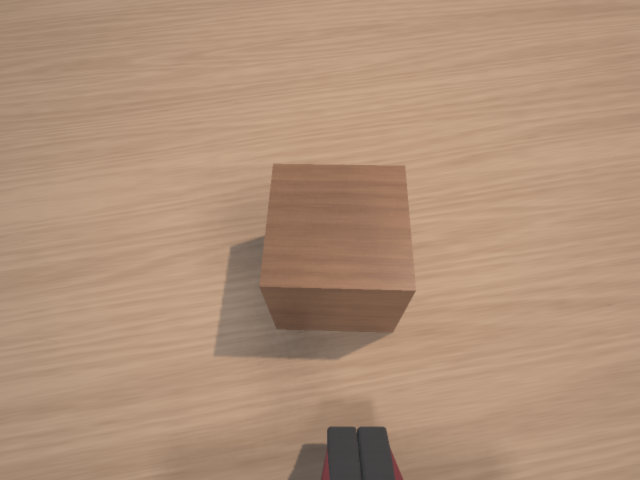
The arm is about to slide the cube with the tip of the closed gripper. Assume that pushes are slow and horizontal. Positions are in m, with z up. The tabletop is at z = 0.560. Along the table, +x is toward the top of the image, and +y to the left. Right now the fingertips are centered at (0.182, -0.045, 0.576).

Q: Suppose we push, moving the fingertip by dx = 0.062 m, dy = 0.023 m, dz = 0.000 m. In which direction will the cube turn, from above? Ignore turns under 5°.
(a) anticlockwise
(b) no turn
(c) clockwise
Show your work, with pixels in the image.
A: The push goes from (356, 439) to (294, 270).
In the image, it goes mostly up.
The center of mass is at (336, 253). Projected to the push's height, it's at (336, 262).
The push's line passes left of the center of mass.
Pushing up, left of the center of mass, turns it clockwise.
Answer: c
